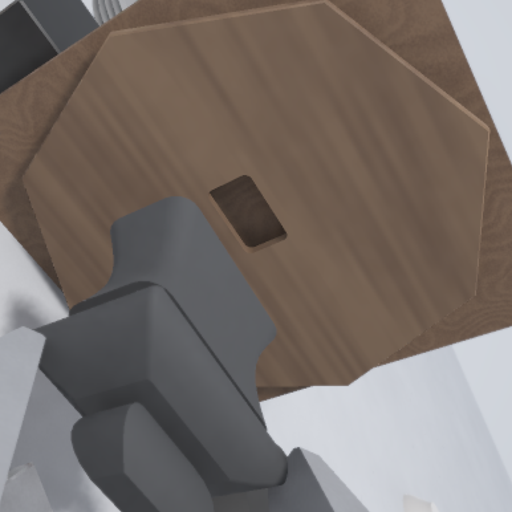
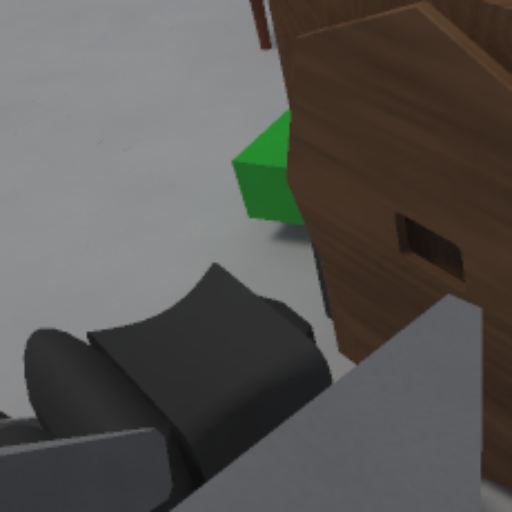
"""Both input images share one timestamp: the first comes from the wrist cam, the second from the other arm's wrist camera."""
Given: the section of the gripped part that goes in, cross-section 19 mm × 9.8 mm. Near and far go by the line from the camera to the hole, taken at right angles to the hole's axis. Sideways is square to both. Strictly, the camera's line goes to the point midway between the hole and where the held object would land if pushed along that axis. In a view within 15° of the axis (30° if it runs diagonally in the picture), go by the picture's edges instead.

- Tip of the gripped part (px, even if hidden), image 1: [199, 267]
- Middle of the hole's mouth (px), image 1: [247, 215]
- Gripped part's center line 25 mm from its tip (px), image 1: [178, 347]
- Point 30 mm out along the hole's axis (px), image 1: [239, 289]
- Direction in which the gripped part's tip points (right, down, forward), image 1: [0.21, -0.57, 0.80]
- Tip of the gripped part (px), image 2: [299, 323]
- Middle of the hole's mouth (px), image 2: [429, 251]
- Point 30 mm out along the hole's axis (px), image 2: [311, 324]
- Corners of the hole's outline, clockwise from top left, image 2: [393, 209], [461, 247], [466, 295], [400, 255]
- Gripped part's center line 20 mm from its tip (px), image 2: [209, 379]
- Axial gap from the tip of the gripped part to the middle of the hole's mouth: 28 mm
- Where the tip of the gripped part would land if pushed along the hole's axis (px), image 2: [407, 256]
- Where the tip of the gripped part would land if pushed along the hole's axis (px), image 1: [213, 199]

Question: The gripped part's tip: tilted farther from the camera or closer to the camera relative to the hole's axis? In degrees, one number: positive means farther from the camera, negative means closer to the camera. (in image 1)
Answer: -1

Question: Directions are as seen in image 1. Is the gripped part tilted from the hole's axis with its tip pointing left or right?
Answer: Right

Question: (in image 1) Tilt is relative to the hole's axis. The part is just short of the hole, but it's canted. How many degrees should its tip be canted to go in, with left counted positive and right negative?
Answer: +2°

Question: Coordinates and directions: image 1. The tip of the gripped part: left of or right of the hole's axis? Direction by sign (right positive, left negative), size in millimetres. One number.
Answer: -9

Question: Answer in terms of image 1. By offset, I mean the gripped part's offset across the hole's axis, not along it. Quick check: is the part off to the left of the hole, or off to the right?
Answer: It's off to the left.

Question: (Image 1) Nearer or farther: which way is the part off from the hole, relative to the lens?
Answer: Nearer

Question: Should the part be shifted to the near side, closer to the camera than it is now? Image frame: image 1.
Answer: No

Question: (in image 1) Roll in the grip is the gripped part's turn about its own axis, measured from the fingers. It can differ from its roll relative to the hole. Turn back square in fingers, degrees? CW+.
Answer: -31°

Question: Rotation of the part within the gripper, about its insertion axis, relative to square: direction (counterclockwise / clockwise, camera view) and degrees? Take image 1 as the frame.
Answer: clockwise, 31°
